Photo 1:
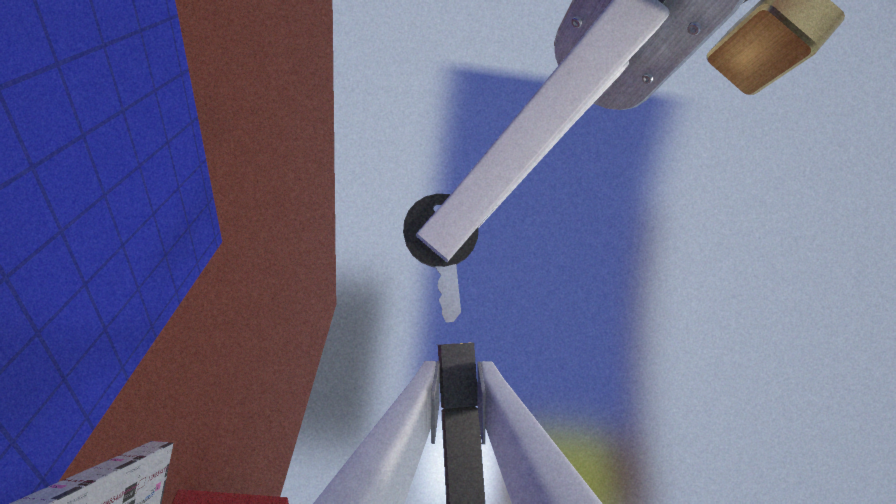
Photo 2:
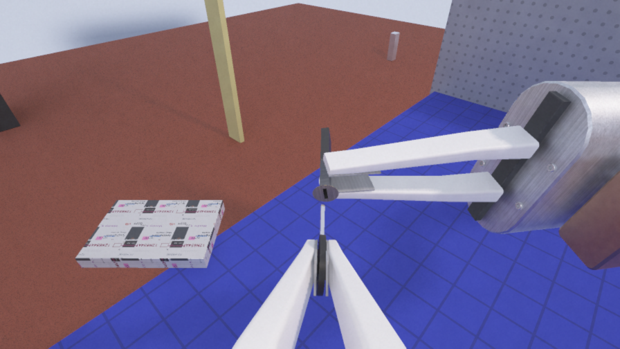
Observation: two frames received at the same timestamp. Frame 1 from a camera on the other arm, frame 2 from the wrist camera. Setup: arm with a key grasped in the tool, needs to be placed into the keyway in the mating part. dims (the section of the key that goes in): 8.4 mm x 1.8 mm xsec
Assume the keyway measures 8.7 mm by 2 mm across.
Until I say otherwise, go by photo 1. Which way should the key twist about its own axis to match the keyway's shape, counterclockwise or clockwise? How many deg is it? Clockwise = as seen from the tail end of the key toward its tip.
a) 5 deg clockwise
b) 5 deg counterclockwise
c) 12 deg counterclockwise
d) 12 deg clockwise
c
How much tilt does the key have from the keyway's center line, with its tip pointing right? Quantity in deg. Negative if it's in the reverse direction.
+2
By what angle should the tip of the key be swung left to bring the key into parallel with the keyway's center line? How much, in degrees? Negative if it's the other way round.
+2
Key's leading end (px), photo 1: (449, 322)
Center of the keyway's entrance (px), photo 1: (455, 343)
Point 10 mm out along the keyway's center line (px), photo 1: (454, 314)
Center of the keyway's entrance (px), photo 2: (325, 193)
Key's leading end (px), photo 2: (322, 206)
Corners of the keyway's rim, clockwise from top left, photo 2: (322, 188), (326, 188), (328, 198), (324, 198)
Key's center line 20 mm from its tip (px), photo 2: (321, 239)
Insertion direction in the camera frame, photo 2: [0.05, -0.73, 0.69]
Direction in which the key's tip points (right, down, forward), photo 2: [0.05, -0.75, 0.66]
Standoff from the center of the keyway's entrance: 8 mm
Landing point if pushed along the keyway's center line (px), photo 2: (322, 195)
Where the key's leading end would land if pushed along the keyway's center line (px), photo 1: (451, 344)
